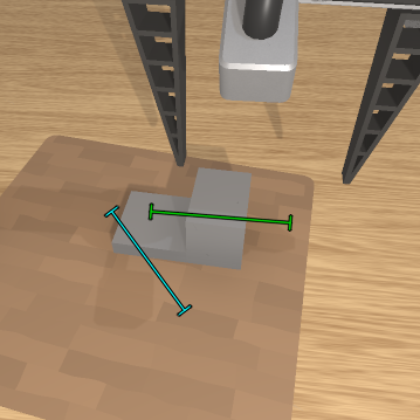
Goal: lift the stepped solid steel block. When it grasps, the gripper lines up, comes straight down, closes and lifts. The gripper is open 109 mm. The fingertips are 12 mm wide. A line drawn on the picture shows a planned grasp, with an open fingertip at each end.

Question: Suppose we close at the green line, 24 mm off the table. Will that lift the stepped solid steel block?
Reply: Yes
